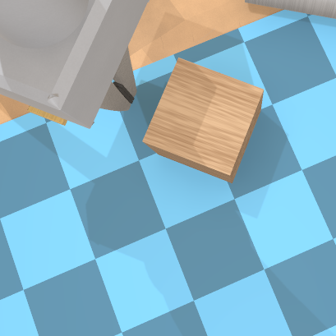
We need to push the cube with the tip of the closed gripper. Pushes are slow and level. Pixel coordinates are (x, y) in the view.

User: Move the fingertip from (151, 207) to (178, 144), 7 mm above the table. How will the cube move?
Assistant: It slides, and turns clockwise by about 25° (seen from above).
